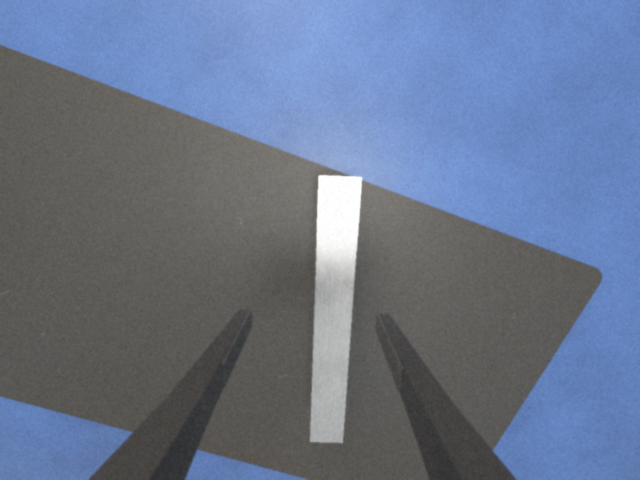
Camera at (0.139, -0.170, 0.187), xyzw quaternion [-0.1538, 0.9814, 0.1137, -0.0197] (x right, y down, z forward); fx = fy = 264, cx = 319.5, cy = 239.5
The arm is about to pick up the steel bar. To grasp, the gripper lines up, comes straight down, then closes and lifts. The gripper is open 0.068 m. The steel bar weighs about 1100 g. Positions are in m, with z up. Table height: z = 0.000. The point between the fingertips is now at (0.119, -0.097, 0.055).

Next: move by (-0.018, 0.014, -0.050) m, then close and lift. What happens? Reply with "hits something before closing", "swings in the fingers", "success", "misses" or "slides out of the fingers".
success
